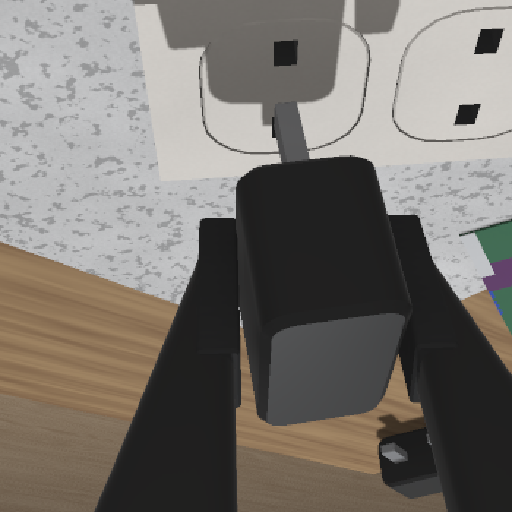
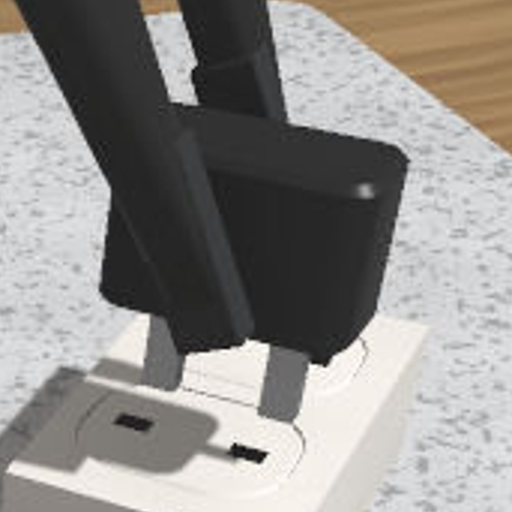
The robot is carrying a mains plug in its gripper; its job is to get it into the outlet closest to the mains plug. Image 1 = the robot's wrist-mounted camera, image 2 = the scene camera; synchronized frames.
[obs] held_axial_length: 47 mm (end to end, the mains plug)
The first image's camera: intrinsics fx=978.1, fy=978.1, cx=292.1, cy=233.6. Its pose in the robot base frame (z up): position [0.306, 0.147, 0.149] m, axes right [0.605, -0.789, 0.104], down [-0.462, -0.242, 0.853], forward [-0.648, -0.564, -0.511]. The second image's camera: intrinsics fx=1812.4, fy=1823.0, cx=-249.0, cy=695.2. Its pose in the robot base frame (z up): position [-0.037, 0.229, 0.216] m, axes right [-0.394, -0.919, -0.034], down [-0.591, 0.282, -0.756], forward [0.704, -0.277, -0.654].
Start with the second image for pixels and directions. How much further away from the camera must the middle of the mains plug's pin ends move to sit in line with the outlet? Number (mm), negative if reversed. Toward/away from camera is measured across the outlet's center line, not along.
2.4

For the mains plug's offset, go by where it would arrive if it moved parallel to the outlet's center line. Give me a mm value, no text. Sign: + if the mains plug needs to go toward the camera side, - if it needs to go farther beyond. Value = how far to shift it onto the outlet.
-2.4

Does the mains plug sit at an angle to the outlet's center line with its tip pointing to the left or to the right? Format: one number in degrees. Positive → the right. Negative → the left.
-0.9

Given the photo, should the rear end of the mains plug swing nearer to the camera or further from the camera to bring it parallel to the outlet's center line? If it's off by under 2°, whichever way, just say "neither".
Nearer

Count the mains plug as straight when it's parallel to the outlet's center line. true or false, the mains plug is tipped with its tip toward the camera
true

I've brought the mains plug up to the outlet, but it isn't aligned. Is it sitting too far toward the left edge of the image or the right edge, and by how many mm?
The right edge, 4.1 mm

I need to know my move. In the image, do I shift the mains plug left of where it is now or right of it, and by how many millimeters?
Left of it, 4.1 mm
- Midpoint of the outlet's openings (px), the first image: [284, 92]
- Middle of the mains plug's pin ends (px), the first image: [282, 147]
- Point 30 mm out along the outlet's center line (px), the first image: [301, 224]
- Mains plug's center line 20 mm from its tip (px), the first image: [301, 236]
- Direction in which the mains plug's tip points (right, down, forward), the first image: [-0.17, -0.84, 0.51]
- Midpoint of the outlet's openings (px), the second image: [189, 437]
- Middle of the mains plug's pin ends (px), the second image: [218, 401]
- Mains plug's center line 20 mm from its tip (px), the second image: [236, 297]
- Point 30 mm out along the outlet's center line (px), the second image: [211, 291]
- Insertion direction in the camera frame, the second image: [0.03, 0.76, 0.65]
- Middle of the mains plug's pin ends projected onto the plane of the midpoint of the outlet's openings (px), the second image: [211, 447]
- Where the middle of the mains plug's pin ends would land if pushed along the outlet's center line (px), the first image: [277, 107]

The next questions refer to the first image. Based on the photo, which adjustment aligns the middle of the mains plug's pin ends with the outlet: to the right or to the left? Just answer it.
Right

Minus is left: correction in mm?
1.7 mm

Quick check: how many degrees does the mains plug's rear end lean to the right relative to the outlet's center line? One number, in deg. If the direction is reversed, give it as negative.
4.0

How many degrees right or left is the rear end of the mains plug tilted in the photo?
4.0° right.
